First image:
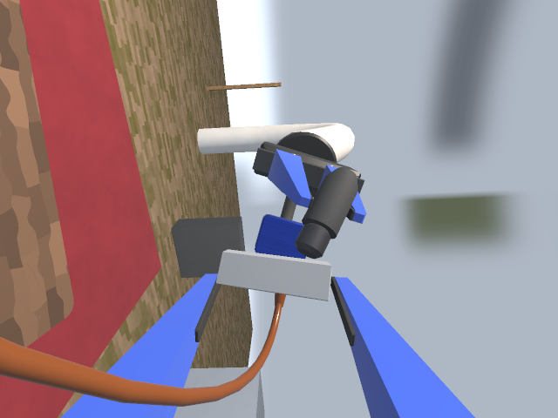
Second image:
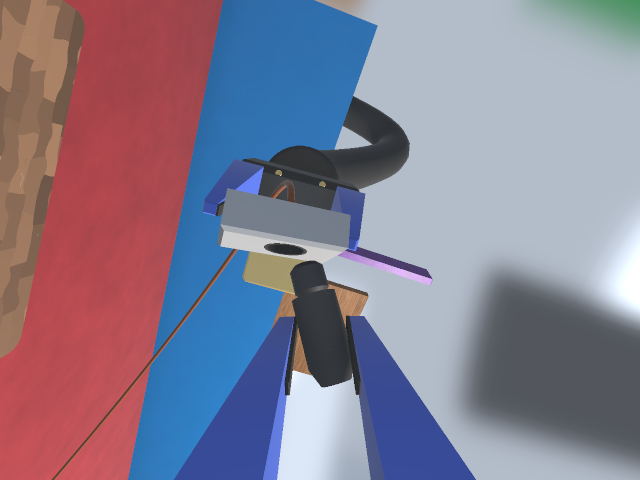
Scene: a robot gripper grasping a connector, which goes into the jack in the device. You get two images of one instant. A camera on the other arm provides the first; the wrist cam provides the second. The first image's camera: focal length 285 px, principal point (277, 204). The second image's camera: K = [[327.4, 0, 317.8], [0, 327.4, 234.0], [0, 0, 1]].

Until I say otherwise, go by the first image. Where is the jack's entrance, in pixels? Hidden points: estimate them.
(285, 260)
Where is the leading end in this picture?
(306, 253)
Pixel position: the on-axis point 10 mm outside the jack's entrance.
(288, 240)
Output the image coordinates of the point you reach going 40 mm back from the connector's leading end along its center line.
(339, 187)
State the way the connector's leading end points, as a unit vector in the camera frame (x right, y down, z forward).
[-0.47, 0.81, -0.35]
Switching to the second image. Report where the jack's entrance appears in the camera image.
(285, 249)
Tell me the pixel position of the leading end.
(305, 264)
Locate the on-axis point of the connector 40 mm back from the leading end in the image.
(330, 359)
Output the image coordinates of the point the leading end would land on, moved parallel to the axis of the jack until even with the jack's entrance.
(306, 256)
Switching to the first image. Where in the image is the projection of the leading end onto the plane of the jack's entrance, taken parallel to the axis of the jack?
(305, 261)
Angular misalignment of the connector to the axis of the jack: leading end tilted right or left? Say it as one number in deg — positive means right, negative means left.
-20
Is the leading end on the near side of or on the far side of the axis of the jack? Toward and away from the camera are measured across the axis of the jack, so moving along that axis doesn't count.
Near side
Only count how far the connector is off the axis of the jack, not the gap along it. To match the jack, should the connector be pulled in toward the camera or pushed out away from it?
Pushed out
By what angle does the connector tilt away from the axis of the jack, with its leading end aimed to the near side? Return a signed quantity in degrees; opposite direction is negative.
6
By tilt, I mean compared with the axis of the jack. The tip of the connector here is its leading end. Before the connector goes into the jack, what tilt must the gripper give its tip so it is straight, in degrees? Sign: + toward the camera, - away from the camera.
-6°
